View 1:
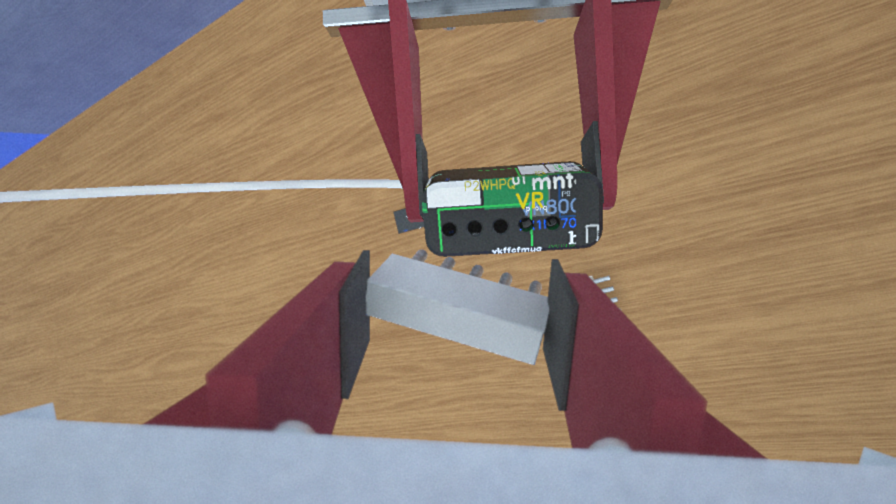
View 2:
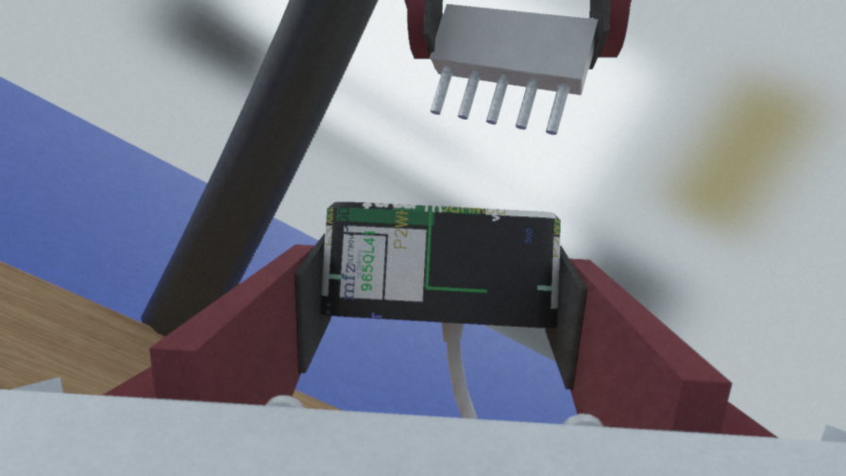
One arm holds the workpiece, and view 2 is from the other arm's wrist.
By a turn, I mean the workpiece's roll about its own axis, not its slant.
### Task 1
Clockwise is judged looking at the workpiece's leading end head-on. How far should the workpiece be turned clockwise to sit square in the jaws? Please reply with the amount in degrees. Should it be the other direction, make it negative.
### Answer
+8

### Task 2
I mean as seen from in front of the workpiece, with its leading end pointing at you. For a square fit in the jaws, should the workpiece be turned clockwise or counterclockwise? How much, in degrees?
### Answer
Clockwise, 8°

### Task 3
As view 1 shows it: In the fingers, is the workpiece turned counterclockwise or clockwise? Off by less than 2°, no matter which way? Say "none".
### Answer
Clockwise

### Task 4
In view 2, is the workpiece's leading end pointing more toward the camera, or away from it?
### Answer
Toward

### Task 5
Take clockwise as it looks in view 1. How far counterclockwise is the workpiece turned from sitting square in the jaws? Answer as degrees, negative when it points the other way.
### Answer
-8
